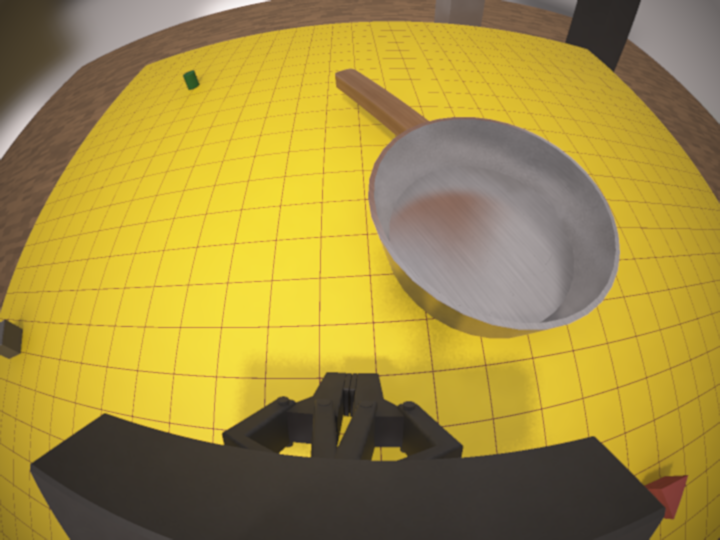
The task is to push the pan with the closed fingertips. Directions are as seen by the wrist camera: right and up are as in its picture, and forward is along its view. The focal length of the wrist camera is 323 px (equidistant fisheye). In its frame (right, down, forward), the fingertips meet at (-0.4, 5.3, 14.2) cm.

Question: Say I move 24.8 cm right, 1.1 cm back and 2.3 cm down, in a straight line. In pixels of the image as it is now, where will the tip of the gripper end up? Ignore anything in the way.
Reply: (698, 375)

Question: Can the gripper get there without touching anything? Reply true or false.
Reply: true

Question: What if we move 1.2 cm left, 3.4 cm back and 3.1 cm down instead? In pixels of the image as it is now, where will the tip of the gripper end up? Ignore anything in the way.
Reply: (320, 483)

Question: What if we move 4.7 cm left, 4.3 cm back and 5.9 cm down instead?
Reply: (242, 534)
